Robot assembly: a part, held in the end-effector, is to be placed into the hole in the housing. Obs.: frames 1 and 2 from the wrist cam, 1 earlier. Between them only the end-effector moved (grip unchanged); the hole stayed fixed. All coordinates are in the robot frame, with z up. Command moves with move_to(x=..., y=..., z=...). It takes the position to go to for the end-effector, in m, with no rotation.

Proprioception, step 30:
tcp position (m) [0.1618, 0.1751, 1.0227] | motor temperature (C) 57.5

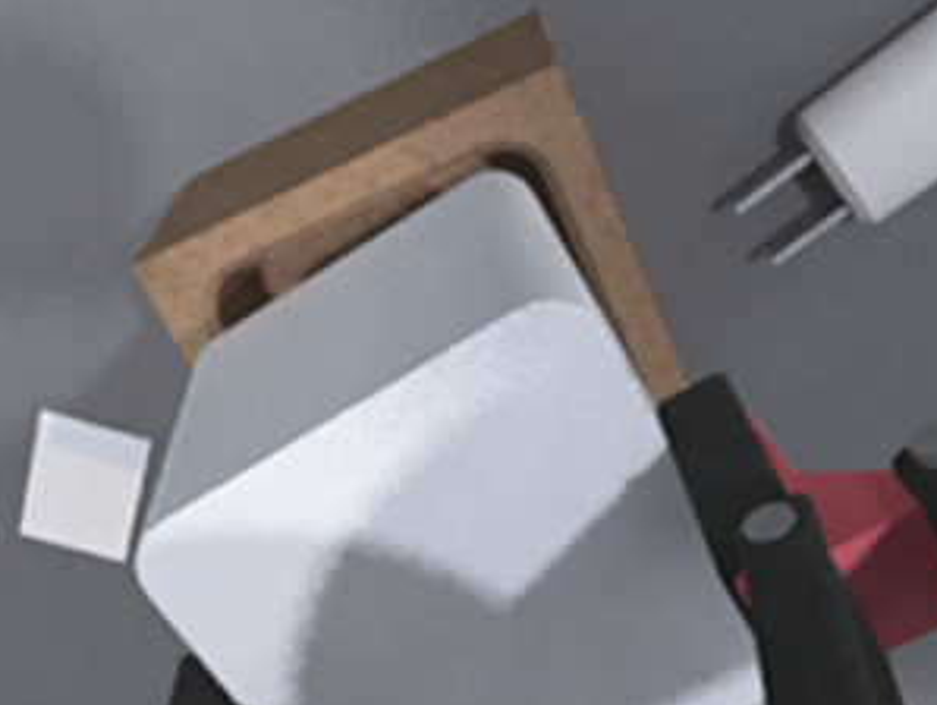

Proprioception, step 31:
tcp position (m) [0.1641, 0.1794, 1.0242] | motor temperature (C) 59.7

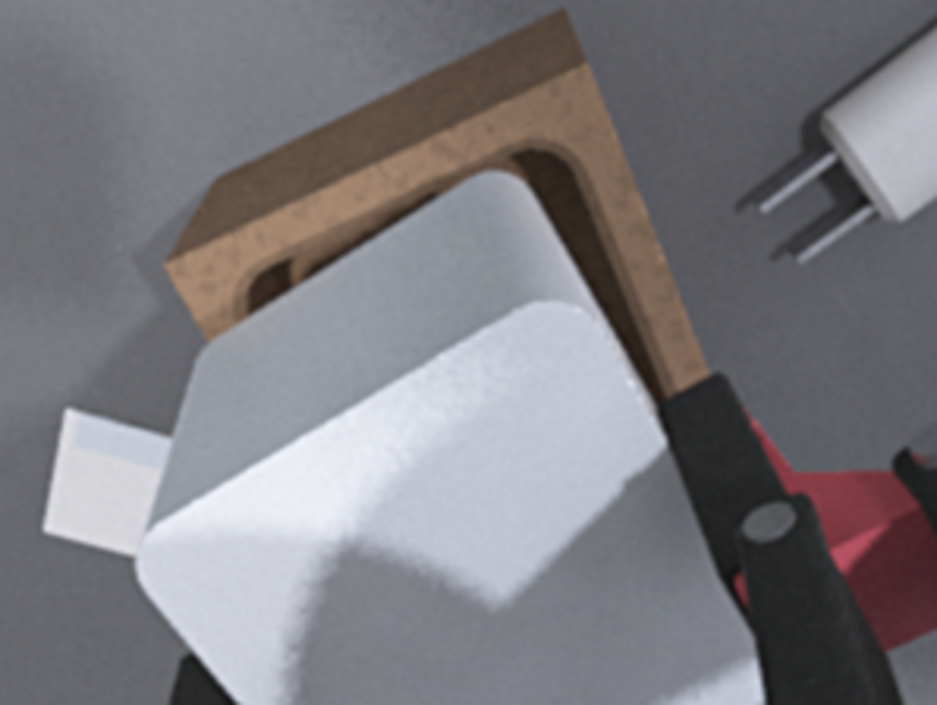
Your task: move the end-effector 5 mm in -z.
move_to(x=0.1641, y=0.1794, z=1.0192)

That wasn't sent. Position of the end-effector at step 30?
[0.1618, 0.1751, 1.0227]

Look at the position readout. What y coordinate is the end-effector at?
0.1794
